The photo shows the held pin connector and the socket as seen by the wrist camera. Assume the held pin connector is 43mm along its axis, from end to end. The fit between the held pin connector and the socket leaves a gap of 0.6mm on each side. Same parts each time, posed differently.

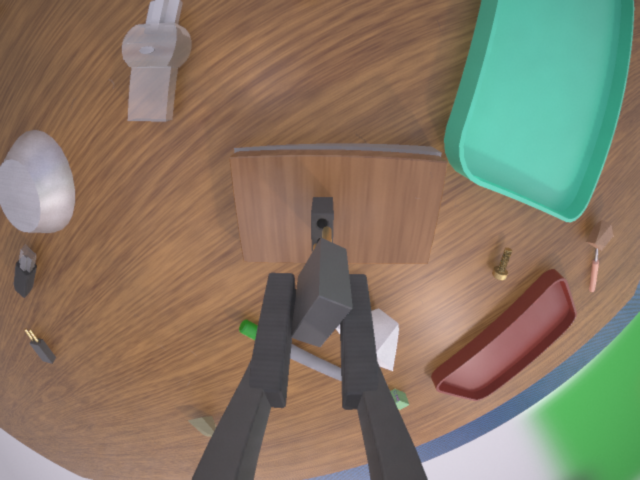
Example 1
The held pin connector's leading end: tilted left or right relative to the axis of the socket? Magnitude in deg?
0°
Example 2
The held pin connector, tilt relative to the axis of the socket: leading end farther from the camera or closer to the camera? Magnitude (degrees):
0°
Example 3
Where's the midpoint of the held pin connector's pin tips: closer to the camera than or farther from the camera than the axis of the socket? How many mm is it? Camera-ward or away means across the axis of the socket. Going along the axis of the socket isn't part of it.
1.6 mm farther
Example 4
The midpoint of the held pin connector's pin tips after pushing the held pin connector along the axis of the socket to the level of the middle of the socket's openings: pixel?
(322, 237)
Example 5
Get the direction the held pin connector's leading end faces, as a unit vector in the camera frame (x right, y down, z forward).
[0.01, -0.51, 0.86]

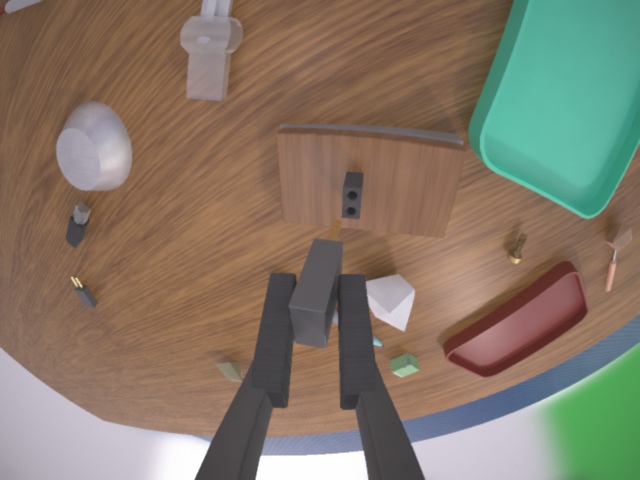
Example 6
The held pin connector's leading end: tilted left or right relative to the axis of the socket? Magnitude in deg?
3° right
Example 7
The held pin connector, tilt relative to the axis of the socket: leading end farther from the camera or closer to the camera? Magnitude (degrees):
1° closer
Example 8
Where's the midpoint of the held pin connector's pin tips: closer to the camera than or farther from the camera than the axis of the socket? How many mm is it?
2.2 mm closer
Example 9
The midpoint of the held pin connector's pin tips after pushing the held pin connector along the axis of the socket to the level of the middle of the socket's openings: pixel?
(344, 198)
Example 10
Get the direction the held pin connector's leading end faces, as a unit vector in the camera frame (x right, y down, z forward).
[0.20, -0.61, 0.77]

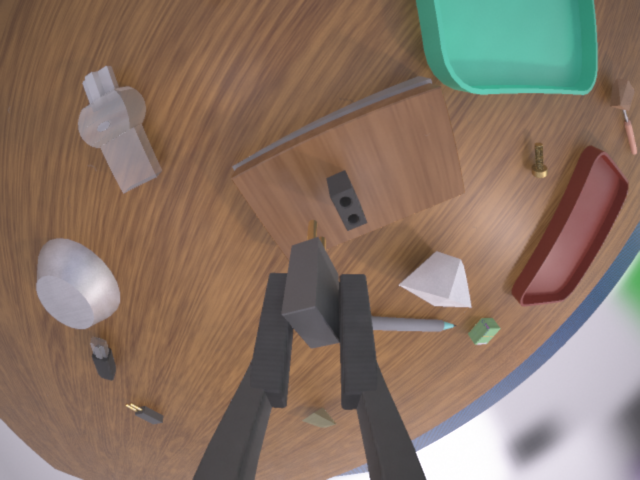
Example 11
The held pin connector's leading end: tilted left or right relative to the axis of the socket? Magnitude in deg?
5° right
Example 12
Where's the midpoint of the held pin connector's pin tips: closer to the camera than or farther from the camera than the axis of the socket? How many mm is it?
5.2 mm farther
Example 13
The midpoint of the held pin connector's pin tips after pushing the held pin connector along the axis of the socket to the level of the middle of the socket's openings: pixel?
(317, 229)
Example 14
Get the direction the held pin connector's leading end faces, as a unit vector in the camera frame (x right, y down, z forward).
[0.01, -0.61, 0.79]

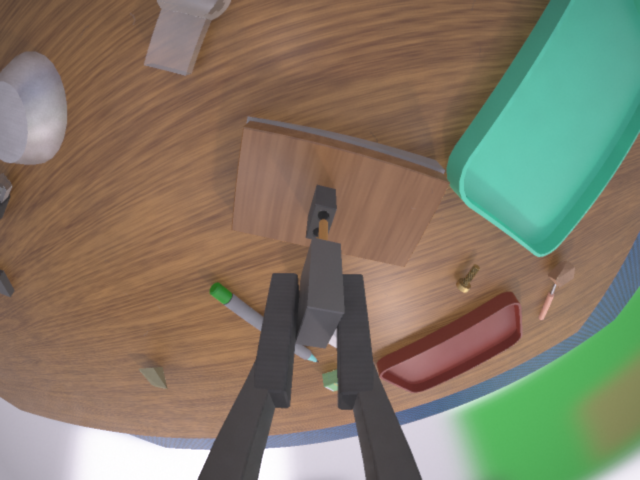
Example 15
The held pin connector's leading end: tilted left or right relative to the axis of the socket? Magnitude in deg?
0°
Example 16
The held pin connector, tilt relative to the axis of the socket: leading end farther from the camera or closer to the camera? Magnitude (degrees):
0°
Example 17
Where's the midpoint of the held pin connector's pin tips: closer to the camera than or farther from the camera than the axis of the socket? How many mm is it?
0.5 mm closer
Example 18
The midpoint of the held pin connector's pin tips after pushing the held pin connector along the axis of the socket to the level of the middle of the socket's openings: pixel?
(321, 223)
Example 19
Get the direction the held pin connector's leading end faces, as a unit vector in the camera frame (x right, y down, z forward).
[0.01, -0.61, 0.79]

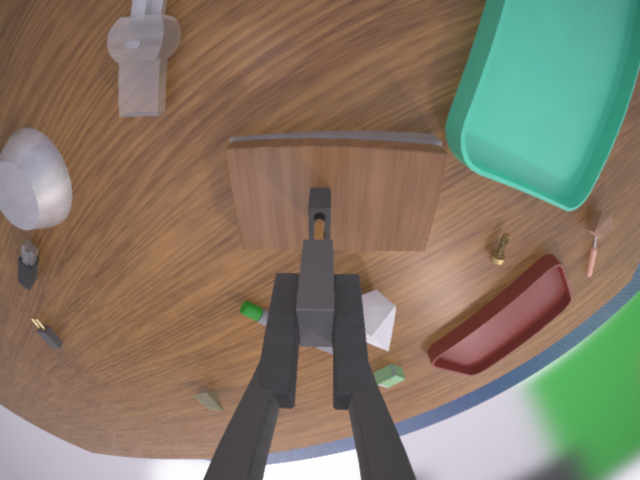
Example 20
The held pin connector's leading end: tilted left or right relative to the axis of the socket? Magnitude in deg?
0°
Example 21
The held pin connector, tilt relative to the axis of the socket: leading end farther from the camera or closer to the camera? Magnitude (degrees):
0°
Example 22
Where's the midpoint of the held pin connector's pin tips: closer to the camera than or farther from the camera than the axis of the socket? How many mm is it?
0.0 mm
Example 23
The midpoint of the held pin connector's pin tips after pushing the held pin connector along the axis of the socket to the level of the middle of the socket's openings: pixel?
(319, 227)
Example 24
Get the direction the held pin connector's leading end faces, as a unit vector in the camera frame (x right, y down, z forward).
[0.01, -0.61, 0.79]

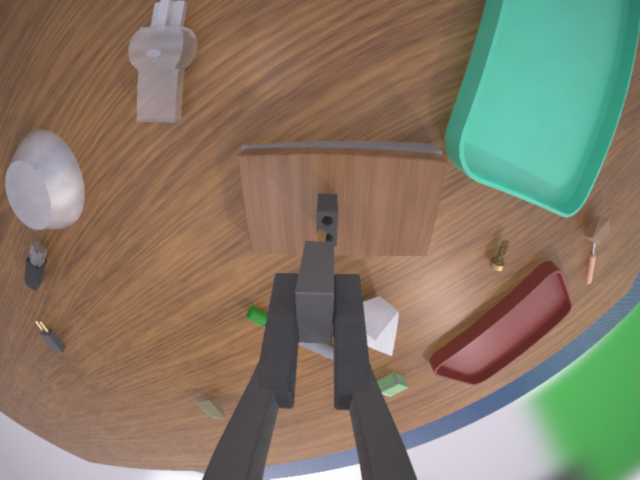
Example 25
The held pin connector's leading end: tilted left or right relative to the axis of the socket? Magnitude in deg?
1° right
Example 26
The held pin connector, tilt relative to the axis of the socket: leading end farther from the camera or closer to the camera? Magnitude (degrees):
8° farther
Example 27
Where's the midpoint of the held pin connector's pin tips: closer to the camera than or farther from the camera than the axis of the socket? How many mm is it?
1.1 mm farther
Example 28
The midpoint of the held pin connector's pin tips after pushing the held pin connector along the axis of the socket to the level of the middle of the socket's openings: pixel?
(321, 232)
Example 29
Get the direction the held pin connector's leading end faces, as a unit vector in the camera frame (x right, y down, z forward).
[0.03, -0.45, 0.89]

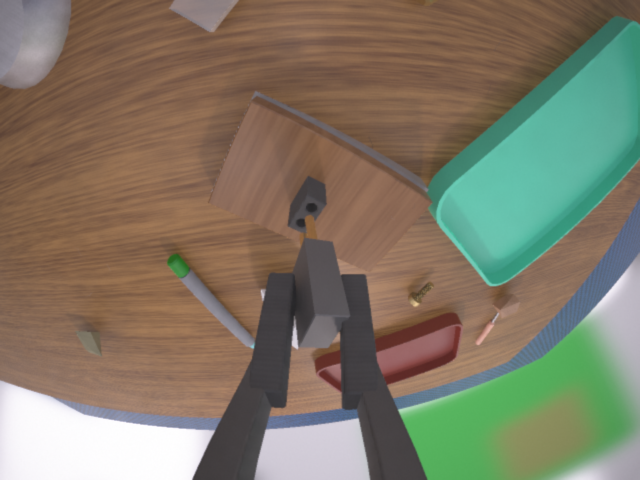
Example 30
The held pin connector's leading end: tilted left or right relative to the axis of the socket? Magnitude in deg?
7° left
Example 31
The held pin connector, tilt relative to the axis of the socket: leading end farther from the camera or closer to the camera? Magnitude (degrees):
3° closer
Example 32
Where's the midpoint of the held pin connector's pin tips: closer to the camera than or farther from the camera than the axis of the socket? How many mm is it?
0.2 mm farther
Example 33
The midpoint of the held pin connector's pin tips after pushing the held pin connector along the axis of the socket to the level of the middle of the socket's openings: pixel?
(306, 216)
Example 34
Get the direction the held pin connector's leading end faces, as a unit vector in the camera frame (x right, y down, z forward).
[-0.14, -0.67, 0.73]

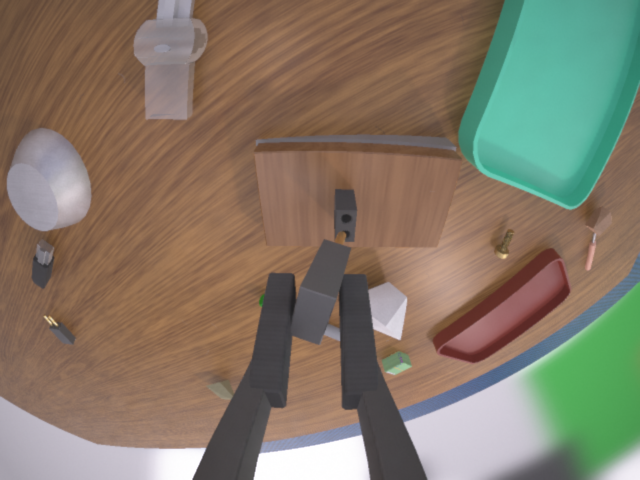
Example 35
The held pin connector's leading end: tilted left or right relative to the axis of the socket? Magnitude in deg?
10° right
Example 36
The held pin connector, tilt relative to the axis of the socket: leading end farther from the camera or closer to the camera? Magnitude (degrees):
16° farther
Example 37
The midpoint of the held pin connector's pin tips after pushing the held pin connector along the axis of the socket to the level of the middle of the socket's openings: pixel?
(338, 227)
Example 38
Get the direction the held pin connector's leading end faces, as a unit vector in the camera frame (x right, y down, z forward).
[0.21, -0.42, 0.88]
